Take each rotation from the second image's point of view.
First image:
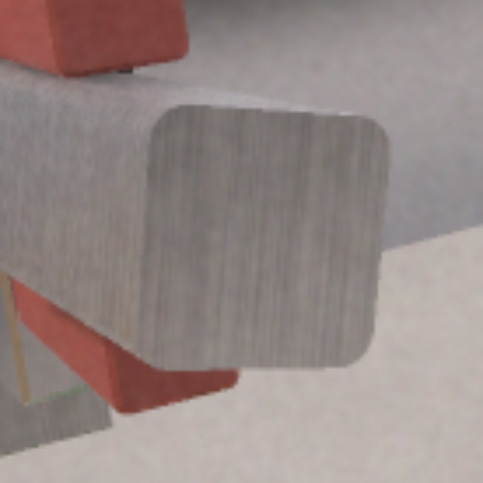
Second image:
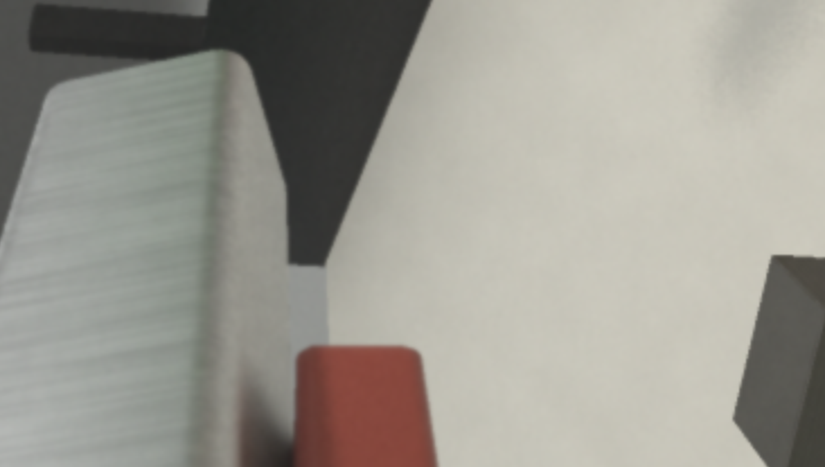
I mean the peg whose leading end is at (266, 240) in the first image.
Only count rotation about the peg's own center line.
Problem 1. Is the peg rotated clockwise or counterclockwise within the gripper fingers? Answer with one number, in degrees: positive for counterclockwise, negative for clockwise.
14
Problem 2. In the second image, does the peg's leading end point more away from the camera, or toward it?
Away
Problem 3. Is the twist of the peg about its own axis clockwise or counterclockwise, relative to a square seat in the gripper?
Counterclockwise
